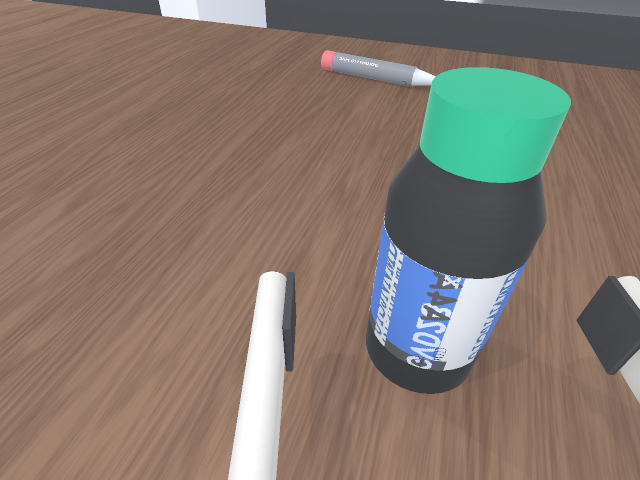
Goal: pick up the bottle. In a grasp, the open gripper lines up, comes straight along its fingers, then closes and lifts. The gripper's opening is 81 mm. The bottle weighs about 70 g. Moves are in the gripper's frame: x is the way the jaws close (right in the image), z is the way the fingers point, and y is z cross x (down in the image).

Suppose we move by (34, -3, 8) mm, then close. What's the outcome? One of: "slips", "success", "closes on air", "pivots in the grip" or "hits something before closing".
hits something before closing

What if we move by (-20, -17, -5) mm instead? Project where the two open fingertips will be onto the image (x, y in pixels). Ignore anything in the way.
(205, 264) and (548, 268)

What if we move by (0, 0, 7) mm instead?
(296, 276) and (578, 279)

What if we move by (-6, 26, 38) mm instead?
(287, 262) and (495, 265)

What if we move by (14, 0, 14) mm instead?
(345, 259) and (614, 263)

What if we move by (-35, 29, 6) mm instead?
(194, 336) and (437, 339)

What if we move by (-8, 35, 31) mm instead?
(280, 292) and (487, 295)
